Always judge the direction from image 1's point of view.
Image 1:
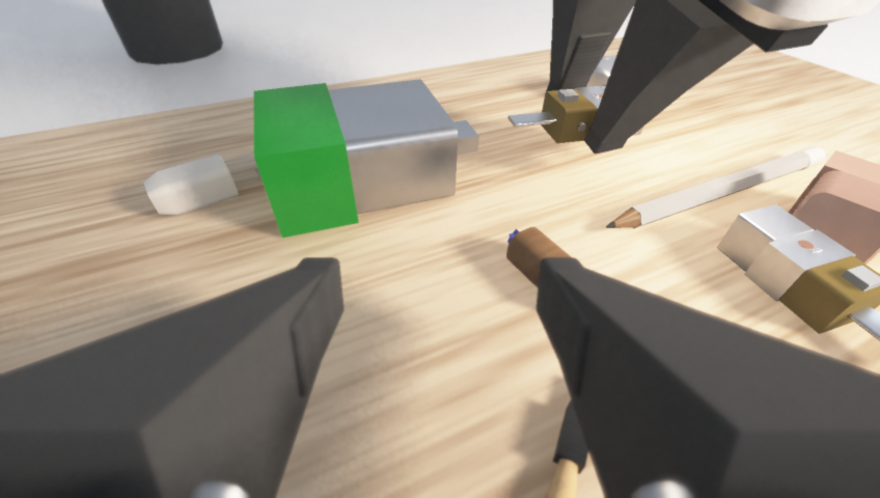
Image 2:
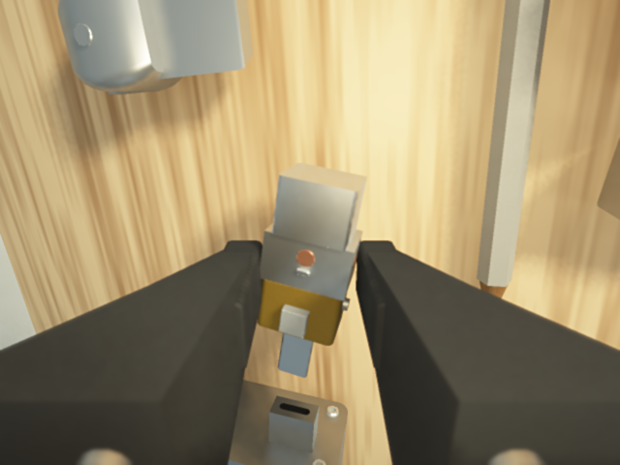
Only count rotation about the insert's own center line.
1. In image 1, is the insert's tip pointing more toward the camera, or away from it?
Toward
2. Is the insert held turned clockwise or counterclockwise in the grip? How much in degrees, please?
Counterclockwise, 15 deg
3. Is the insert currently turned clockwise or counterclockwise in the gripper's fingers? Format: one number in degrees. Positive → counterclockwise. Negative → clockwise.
15
